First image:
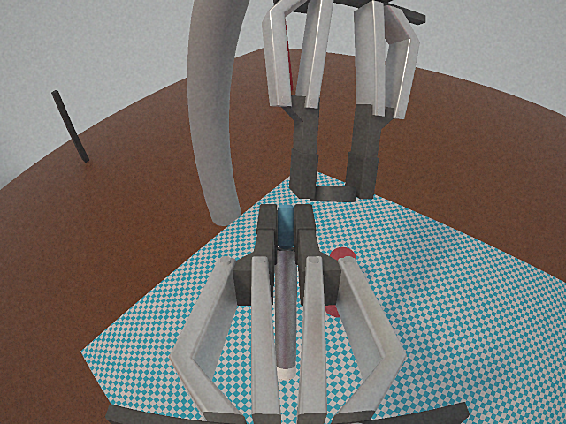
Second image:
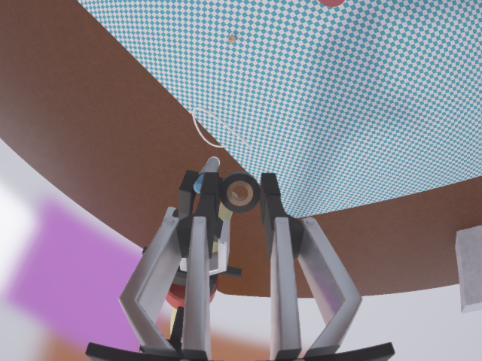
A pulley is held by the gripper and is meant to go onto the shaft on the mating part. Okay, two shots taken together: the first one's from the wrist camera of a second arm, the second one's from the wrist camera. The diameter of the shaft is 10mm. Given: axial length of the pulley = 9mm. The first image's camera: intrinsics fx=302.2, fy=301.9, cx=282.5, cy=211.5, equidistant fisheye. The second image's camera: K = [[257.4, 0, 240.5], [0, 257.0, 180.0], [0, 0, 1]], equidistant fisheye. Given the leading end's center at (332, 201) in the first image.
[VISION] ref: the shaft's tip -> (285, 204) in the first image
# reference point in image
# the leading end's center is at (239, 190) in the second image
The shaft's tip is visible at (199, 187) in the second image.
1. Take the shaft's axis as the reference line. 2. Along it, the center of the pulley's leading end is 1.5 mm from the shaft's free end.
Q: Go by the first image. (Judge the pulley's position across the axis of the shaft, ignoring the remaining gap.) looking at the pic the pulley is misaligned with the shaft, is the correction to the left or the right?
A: to the left

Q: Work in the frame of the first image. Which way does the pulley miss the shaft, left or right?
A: right

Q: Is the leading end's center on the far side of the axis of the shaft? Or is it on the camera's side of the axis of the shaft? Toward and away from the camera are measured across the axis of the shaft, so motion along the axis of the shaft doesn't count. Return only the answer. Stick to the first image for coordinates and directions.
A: Far side
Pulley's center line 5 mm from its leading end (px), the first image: (332, 193)
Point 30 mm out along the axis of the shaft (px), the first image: (285, 154)
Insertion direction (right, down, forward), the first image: [0.00, 1.00, 0.04]
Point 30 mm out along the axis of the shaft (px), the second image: (192, 200)
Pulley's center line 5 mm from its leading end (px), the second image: (239, 191)
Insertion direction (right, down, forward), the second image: [-0.01, -0.23, 0.97]
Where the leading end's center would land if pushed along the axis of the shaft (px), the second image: (239, 189)
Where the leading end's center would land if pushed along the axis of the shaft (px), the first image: (332, 204)
